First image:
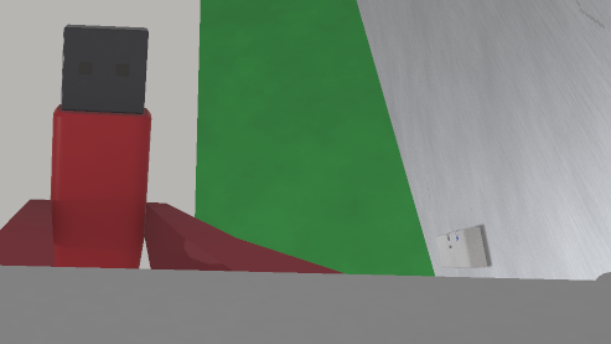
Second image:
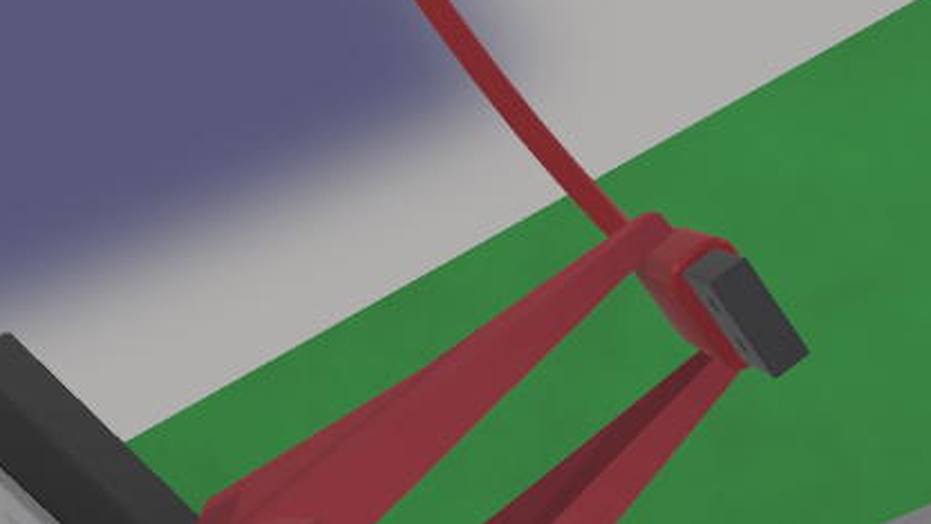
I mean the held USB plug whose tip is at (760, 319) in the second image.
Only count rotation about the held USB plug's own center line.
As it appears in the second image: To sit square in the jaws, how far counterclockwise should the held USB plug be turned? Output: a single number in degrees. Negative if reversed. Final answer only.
5
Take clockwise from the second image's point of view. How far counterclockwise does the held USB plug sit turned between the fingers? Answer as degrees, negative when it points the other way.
-5
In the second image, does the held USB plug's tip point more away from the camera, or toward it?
toward
